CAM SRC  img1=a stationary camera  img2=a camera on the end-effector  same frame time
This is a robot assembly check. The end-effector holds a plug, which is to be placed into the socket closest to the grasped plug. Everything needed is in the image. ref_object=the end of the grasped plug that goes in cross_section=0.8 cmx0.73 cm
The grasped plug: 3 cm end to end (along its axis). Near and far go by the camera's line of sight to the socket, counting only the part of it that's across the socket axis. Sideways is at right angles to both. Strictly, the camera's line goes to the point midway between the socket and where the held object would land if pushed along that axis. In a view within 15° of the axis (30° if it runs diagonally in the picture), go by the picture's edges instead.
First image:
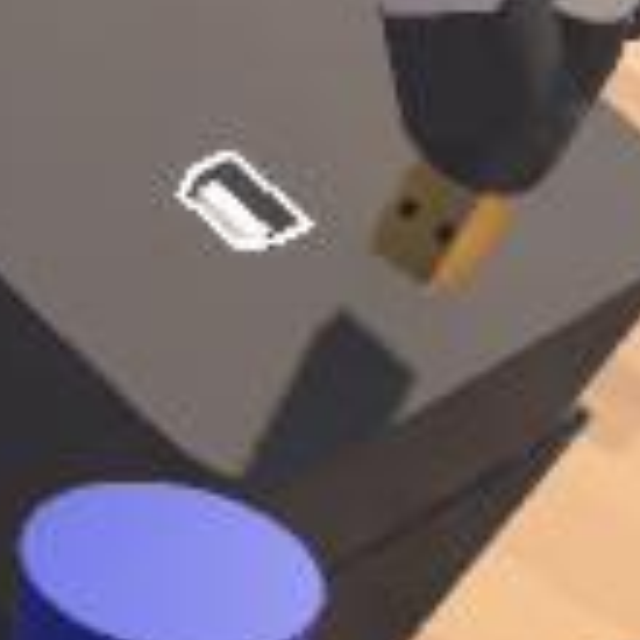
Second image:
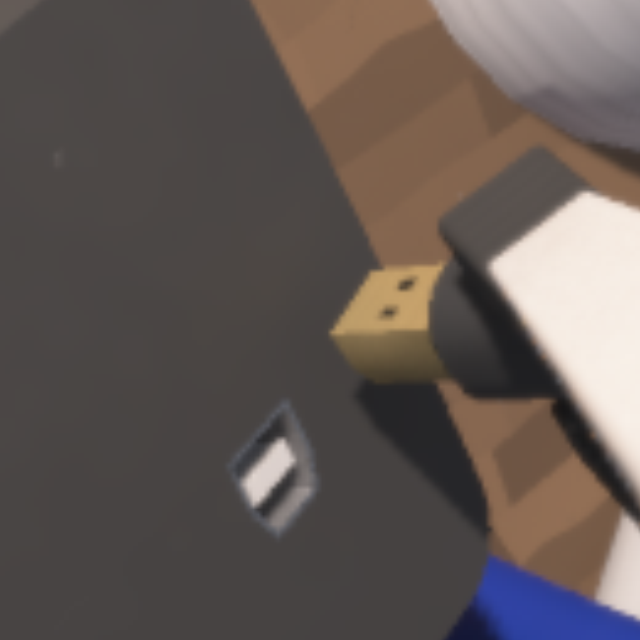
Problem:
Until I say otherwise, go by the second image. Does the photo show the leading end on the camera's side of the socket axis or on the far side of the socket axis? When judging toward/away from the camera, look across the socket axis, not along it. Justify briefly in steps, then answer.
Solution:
The second image: leading end at x=369, y=331, socket at x=277, y=473
The first image: leading end at x=416, y=252, socket at x=238, y=203
Let g be the gap along the axis, d the offset away from the second image's camera, and s the offset downward in the second image
s ≈ -11.8 mm
In the second image it looks 8.4 mm out along the axis: 0.75 g + 0.66 d + 0.03 s = 8.4
In the first image it looks 4.0 mm out along the axis: 0.8 g - 0.48 d - 0.36 s = 4.0
Solving: g = 4.5 mm, d = 8.1 mm
Answer: far side
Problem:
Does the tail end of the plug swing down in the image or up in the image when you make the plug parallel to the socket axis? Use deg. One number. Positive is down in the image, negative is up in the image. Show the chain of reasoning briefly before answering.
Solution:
Leading end at x=369, y=331
10 mm back along its center line: x=455, y=326
If it were straight, that would be at x=459, y=322
The difference has a component of 4.2 px down in the image
At about 11.75 px/mm, that's 4.2 / 11.75 = 0.4 mm
Its tail end leans asin(0.4 / 10) = 2° that way, so its leading end points up in the image
Answer: -2
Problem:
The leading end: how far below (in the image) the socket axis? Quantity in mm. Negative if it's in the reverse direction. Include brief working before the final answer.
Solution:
Leading end at x=369, y=331, socket at x=277, y=473
Gap along the axis ≈ 4.6 mm
Pushed straight in, it lands at x=330, y=335
Its miss has a component of 133.3 px up in the image
Scale that way ≈ 11.3 px/mm
Offset = 133.3 / 11.3 = 11.8 mm
Answer: -11.8
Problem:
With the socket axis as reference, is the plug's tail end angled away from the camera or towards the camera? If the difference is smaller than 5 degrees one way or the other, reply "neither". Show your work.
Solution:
Leading end at x=369, y=331
10 mm back along its center line: x=455, y=326
If it were straight, that would be at x=459, y=322
The difference has a component of 4.0 px towards the camera
At about 6.81 px/mm, that's 4.0 / 6.81 = 0.6 mm
Its tail end leans asin(0.6 / 10) = 3° that way, so its leading end points away from the camera
Answer: neither
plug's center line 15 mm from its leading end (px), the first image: x=496, y=120
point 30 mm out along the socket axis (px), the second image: x=565, y=458
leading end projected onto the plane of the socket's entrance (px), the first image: x=390, y=288
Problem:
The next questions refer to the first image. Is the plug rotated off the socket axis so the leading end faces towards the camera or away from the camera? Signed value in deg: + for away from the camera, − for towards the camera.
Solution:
-1
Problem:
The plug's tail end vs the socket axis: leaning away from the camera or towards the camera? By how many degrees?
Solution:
1 degree away
